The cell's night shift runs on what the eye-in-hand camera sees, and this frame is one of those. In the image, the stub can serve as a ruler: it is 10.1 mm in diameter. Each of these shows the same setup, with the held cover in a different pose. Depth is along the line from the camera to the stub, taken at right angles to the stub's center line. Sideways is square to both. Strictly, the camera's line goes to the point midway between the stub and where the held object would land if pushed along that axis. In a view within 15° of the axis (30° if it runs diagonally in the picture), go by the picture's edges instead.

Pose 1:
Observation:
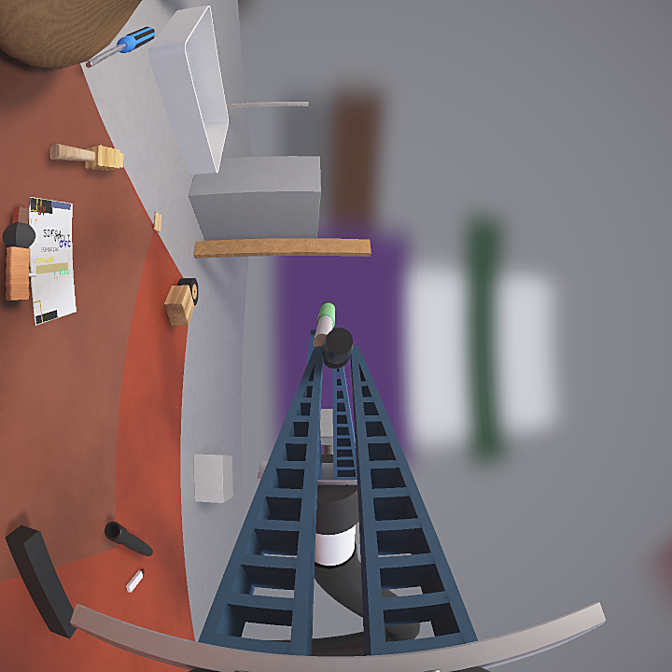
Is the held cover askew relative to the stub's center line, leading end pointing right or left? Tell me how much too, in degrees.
left, 2 deg
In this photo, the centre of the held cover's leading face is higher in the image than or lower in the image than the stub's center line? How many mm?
lower, 6.6 mm
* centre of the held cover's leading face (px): (335, 355)
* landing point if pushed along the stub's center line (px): (335, 354)
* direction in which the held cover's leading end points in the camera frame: [-0.03, 0.13, 0.99]

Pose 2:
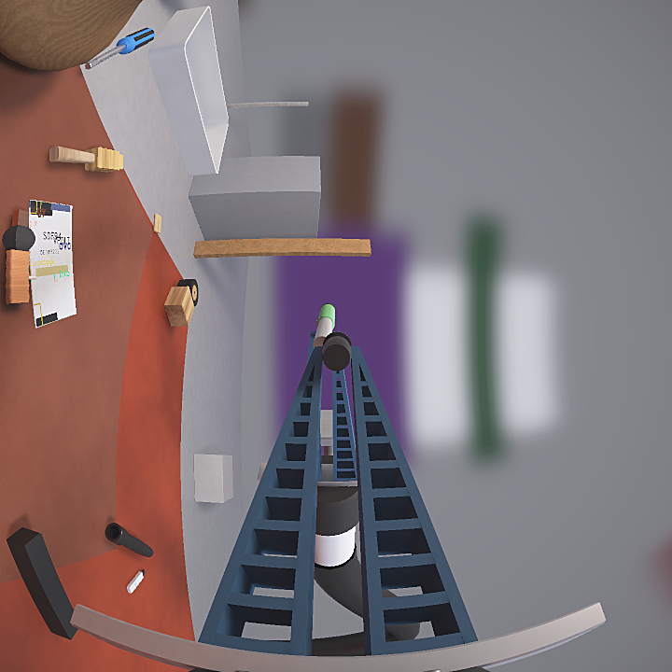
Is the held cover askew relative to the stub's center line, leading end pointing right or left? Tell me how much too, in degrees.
0 deg
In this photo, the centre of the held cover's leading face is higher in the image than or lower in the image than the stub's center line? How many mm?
higher, 0.4 mm
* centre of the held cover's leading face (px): (337, 344)
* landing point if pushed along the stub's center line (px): (337, 344)
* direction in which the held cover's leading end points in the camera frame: [0.01, -0.04, 1.00]

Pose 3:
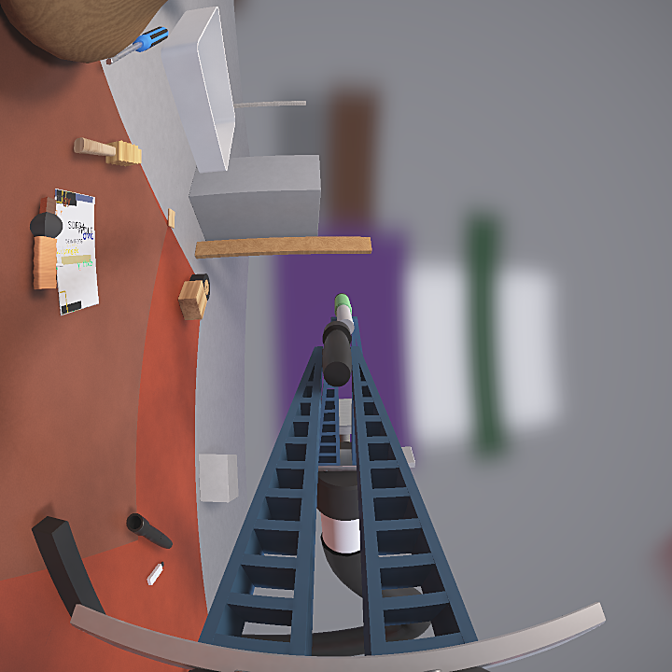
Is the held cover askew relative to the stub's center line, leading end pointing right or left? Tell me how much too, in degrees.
0 deg
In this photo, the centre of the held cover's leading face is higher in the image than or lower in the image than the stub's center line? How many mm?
lower, 1.3 mm
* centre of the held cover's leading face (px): (336, 334)
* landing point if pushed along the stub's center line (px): (336, 329)
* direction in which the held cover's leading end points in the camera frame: [0.00, -0.22, 0.98]

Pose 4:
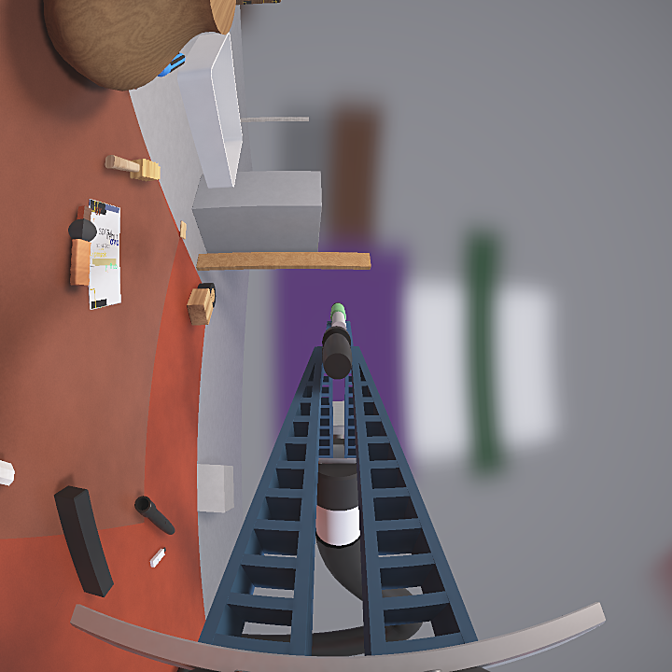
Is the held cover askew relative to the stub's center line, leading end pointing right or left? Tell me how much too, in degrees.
0 deg
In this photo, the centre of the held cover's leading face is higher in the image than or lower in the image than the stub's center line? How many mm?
higher, 0.8 mm
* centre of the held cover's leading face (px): (336, 339)
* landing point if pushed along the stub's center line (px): (336, 327)
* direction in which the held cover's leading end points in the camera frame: [0.00, -0.13, 0.99]

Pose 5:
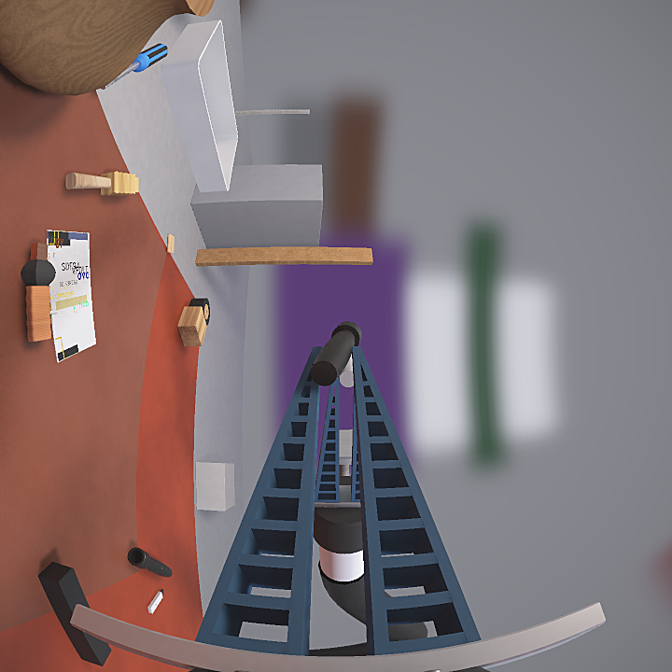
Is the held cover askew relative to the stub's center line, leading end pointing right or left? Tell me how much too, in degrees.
right, 9 deg
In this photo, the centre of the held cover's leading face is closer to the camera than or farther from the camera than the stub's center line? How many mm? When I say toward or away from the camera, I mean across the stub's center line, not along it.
closer, 26.1 mm
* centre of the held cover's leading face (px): (348, 334)
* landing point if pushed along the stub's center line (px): (348, 333)
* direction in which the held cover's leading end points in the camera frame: [0.16, -0.21, 0.96]

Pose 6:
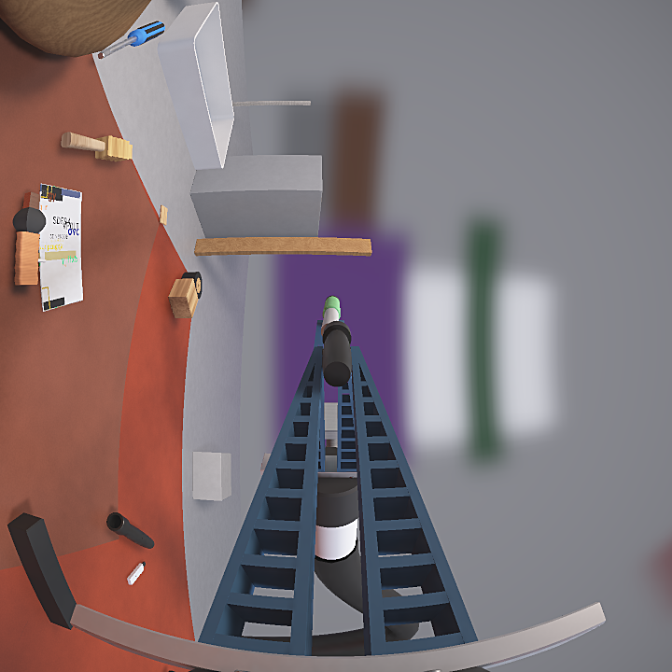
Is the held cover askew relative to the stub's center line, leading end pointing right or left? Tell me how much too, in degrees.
0 deg
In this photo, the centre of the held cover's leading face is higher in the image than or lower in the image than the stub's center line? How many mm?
lower, 0.2 mm
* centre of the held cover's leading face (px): (336, 334)
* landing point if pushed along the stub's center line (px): (336, 332)
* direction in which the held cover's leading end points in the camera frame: [0.00, -0.22, 0.98]

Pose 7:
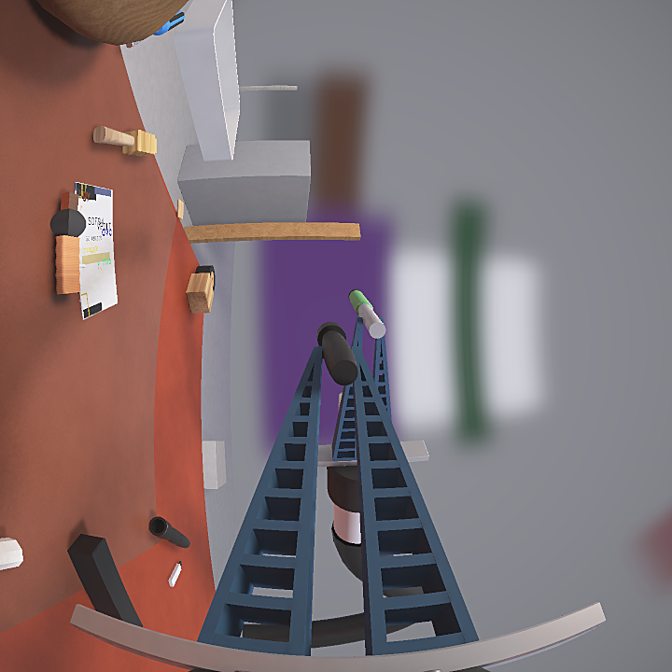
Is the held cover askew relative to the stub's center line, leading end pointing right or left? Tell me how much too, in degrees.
left, 4 deg
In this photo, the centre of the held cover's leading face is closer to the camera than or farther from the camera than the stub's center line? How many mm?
closer, 11.3 mm
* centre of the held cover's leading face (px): (330, 335)
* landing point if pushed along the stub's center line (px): (329, 328)
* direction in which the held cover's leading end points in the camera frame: [-0.09, -0.20, 0.97]

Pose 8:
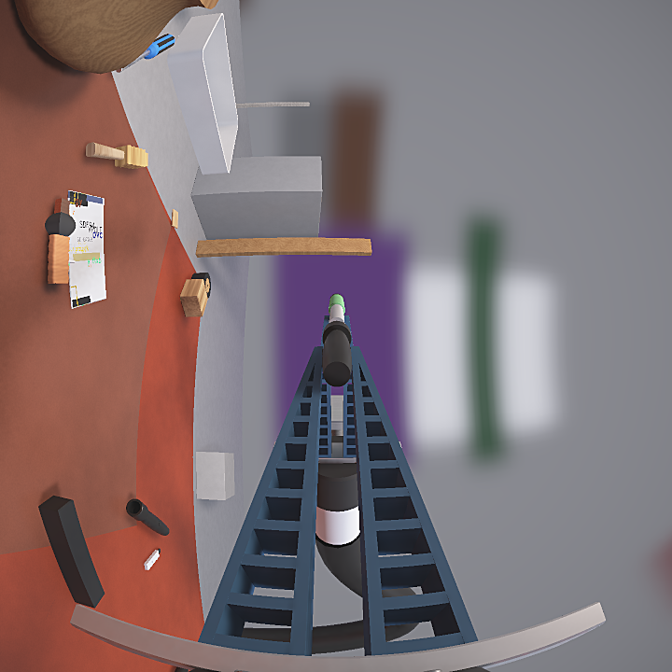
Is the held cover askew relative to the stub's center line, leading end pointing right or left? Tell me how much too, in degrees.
0 deg
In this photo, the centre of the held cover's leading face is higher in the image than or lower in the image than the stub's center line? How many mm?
0.0 mm
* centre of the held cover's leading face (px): (336, 334)
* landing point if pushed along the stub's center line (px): (336, 325)
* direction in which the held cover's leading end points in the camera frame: [0.00, -0.22, 0.98]
